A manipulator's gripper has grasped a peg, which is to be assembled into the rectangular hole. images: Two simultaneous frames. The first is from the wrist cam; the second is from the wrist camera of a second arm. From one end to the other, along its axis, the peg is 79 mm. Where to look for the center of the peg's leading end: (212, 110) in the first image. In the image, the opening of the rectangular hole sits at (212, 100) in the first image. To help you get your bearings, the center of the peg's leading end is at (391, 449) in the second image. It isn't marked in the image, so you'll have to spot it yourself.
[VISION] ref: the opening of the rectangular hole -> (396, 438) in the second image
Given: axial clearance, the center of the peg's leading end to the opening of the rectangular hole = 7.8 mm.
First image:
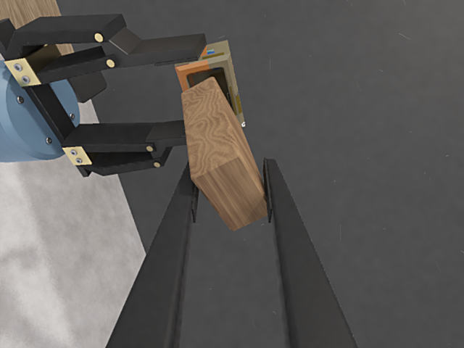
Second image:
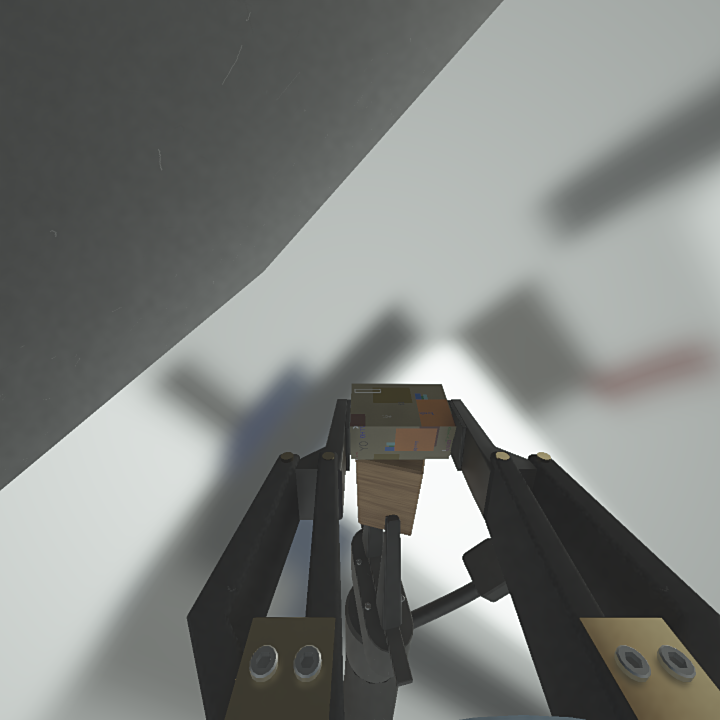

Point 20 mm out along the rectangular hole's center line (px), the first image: (213, 117)
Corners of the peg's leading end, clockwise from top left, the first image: (182, 93), (212, 77), (238, 125), (211, 139)
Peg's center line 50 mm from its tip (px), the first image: (225, 157)
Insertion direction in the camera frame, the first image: [-0.07, -0.64, 0.77]
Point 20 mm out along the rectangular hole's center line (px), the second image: (394, 462)
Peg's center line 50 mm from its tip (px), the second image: (388, 495)
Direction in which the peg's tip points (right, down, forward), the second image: [-0.02, -0.77, -0.64]
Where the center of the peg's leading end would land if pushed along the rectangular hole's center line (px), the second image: (392, 440)
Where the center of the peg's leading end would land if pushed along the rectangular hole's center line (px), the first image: (211, 104)
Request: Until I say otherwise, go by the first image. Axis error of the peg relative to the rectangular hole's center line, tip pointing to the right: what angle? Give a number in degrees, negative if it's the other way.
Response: -6
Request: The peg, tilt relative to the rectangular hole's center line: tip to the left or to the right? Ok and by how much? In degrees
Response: Left, 6°
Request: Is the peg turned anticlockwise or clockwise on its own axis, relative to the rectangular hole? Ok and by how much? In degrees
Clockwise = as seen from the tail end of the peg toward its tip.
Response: Anticlockwise, 14°
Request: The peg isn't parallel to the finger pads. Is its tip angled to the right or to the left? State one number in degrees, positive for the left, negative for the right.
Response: 10
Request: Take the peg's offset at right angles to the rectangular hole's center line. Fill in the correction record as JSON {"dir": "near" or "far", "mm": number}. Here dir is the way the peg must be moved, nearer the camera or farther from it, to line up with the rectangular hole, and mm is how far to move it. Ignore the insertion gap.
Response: {"dir": "near", "mm": 2.3}
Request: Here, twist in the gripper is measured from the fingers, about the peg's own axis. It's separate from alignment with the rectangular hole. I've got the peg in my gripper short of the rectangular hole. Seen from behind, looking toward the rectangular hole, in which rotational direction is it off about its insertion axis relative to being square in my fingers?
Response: Counter-clockwise
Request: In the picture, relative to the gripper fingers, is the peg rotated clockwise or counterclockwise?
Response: It's rotated counterclockwise.
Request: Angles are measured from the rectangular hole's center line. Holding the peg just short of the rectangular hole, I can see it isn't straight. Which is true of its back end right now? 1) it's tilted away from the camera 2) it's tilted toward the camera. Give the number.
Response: 2
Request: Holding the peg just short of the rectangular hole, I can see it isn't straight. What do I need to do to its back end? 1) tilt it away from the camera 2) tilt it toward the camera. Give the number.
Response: 1
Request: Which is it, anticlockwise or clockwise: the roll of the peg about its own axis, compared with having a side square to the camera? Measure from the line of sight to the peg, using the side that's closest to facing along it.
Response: Anticlockwise
